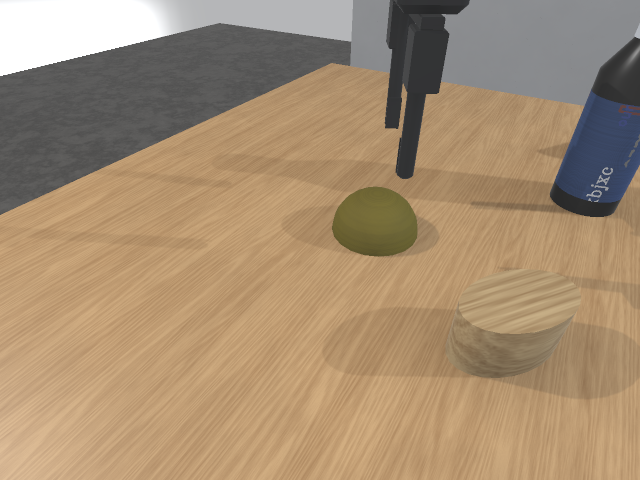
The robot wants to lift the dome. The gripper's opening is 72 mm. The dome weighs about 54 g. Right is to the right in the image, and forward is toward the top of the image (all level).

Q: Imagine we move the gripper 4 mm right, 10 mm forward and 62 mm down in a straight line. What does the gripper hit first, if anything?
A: The dome
